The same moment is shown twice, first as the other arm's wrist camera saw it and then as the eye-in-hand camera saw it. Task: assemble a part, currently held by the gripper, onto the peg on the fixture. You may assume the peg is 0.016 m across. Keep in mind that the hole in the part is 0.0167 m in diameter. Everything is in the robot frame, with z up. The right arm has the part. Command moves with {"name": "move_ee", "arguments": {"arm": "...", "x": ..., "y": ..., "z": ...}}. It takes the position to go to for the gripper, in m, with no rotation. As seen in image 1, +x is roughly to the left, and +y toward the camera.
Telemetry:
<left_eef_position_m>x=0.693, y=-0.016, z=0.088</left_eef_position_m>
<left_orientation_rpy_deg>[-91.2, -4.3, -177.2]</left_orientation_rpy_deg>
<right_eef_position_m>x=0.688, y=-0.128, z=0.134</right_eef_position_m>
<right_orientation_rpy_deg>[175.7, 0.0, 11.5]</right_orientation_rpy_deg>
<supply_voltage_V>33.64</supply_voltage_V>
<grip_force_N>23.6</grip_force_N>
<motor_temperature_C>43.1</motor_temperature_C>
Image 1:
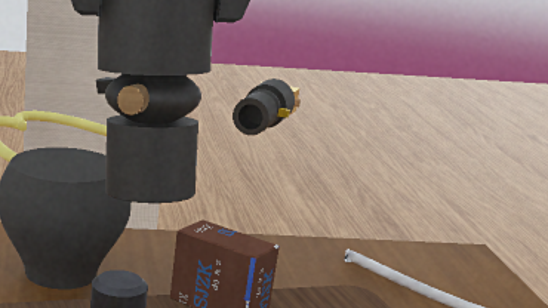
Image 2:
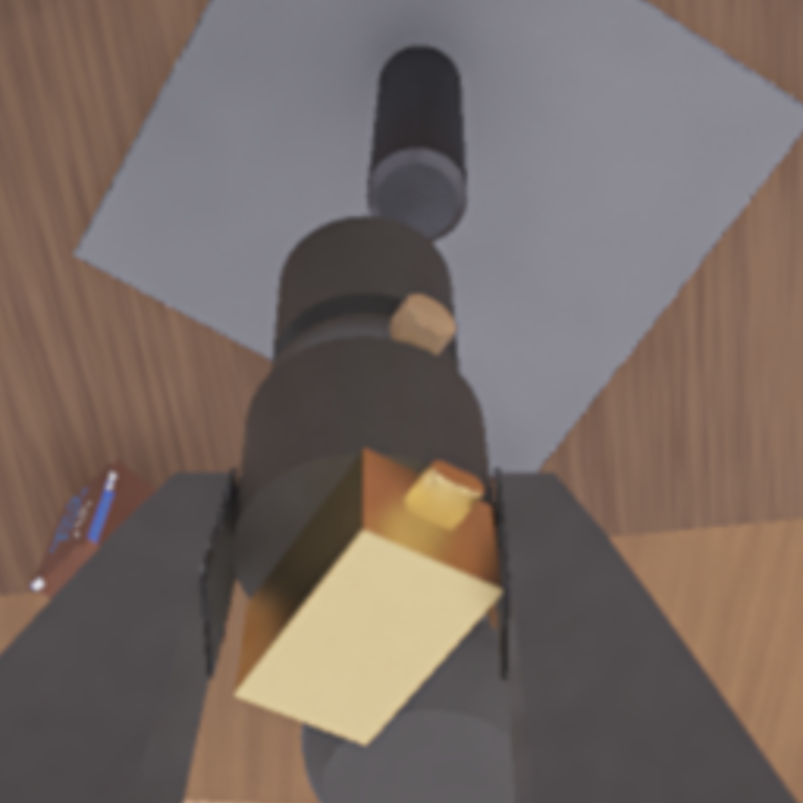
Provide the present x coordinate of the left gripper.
0.693
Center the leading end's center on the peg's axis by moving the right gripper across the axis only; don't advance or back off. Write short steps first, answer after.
Now at x=0.688, y=-0.128, z=0.134
Move by x=0.006, y=0.005, z=0.000
x: 0.688 + 0.006 = 0.694
y: -0.128 + 0.005 = -0.123
z: 0.134 + 0.000 = 0.134
Answer: {"name": "move_ee", "arguments": {"arm": "right", "x": 0.694, "y": -0.123, "z": 0.134}}
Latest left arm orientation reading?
[-91.2, -4.3, -177.2]
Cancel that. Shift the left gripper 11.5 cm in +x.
{"name": "move_ee", "arguments": {"arm": "left", "x": 0.808, "y": -0.016, "z": 0.088}}
